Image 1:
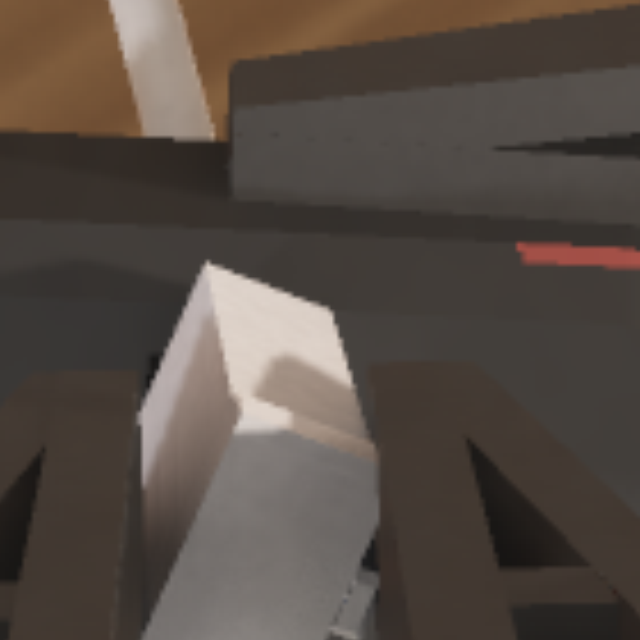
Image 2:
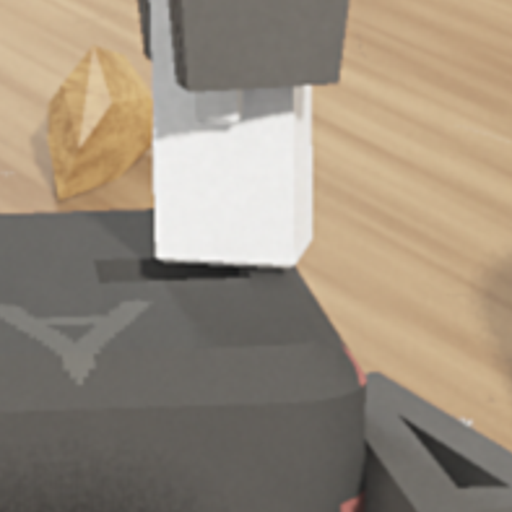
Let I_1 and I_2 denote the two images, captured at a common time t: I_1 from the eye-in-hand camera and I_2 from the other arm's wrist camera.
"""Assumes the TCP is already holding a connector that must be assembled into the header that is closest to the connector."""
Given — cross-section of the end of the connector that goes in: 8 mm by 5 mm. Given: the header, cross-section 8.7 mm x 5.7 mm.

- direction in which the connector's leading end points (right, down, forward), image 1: [-0.05, -0.26, 0.96]
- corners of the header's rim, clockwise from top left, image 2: (93, 259), (239, 254), (251, 277), (99, 282)
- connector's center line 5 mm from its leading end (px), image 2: (233, 169)
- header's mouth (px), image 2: (170, 268)
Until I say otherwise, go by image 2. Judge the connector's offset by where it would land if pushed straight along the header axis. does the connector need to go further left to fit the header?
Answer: yes
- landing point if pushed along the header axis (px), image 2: (234, 266)
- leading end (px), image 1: (225, 380)
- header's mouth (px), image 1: (218, 468)
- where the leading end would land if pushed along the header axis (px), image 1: (225, 373)
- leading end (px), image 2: (234, 252)
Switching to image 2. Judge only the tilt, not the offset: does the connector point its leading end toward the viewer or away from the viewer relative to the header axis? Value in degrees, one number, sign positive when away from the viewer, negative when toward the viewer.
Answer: 3.6
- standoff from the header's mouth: 0.8 mm
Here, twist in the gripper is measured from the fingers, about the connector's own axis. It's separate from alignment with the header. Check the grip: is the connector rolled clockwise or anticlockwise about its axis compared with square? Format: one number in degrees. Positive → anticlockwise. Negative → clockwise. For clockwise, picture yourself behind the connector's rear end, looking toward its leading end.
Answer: -24.5
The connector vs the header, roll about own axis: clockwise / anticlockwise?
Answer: clockwise
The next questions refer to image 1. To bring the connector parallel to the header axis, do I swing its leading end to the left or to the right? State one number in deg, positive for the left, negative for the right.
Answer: -3.5
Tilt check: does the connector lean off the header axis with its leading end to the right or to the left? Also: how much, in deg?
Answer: 3.5° left
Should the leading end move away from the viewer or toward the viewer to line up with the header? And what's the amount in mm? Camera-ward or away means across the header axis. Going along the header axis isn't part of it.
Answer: 3.7 mm away
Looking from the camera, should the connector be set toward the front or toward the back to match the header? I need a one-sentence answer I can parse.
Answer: It should be set toward the back.
